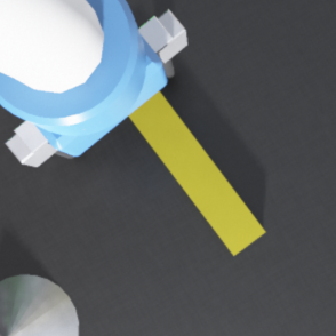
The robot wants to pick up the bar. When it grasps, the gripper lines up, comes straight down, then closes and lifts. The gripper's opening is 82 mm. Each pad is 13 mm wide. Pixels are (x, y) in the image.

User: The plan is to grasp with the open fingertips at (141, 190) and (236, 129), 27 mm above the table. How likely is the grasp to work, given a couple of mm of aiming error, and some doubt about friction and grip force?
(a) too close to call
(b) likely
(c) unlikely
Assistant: a
